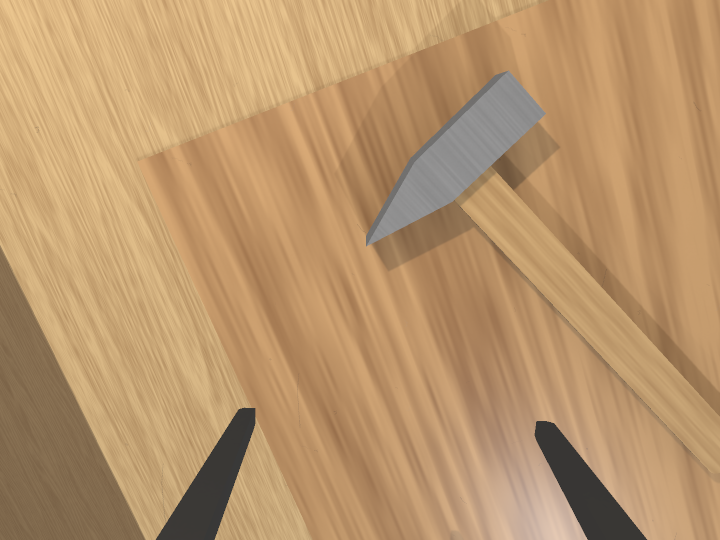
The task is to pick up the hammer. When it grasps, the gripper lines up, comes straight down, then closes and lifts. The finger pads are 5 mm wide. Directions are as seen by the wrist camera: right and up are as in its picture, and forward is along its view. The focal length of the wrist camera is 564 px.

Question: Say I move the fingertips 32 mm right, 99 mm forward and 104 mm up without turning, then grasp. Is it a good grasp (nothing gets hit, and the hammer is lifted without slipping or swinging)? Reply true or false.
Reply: false
